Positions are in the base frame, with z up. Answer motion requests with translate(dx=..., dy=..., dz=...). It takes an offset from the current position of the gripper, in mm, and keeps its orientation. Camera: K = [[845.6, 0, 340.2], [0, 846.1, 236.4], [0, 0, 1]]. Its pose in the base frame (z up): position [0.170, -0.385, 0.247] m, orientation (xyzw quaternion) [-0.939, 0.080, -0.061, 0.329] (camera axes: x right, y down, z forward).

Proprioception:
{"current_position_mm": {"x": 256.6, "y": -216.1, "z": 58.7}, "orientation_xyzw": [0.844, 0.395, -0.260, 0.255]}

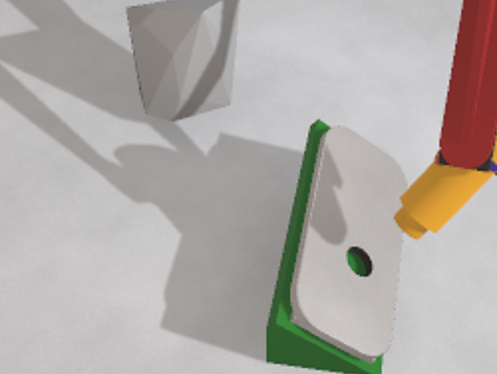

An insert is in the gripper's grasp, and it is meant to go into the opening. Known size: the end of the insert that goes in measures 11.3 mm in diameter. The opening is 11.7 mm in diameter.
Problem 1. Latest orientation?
[0.844, 0.395, -0.260, 0.255]

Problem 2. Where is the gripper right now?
{"x": 256.6, "y": -216.1, "z": 58.7}
